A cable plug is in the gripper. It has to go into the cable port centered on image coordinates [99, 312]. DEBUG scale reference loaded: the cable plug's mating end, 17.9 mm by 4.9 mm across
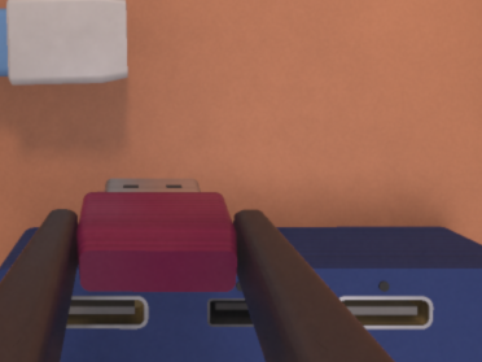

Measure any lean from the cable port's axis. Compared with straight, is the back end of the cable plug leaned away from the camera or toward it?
Away from the camera
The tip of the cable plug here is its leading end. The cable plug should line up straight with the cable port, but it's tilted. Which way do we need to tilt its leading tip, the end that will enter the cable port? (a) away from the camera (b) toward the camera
a
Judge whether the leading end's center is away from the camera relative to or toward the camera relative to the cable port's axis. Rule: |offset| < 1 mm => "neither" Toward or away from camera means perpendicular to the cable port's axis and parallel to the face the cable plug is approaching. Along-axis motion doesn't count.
Toward
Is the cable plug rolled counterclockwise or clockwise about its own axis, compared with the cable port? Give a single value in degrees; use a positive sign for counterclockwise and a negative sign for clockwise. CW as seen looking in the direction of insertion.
0
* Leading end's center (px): [151, 189]
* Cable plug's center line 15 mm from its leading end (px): [155, 233]
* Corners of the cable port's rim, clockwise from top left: [54, 299], [144, 299], [144, 325], [54, 324]
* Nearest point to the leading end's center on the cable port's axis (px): [98, 319]
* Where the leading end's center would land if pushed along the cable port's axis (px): [151, 185]
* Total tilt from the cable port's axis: 15 degrees
